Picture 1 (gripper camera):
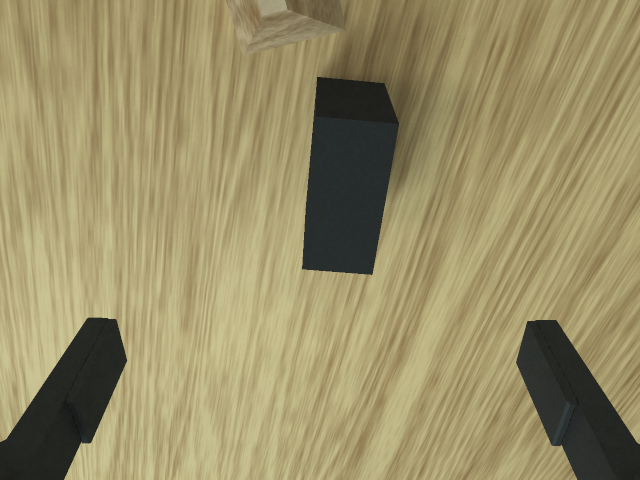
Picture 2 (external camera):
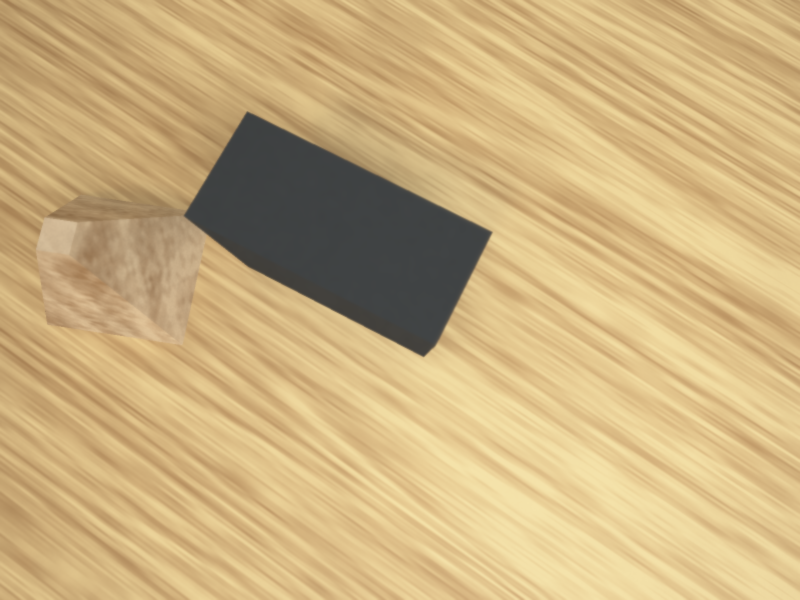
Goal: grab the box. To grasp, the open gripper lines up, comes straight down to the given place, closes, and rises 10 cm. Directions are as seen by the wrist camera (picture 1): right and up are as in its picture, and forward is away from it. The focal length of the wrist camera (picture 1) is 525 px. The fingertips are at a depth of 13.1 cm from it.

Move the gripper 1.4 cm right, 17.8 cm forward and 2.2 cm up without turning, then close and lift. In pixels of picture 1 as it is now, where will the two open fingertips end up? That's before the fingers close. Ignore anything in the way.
(259, 245) and (428, 246)

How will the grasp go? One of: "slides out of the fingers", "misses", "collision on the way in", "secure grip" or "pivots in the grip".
secure grip

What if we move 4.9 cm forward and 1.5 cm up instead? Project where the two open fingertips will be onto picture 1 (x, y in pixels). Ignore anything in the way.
(176, 268) and (465, 269)

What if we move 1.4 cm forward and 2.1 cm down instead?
(142, 406) and (500, 408)

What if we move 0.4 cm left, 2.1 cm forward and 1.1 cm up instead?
(135, 286) and (477, 288)

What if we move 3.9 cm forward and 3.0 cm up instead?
(168, 224) and (474, 225)

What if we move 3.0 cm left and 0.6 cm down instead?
(1, 362) and (398, 364)
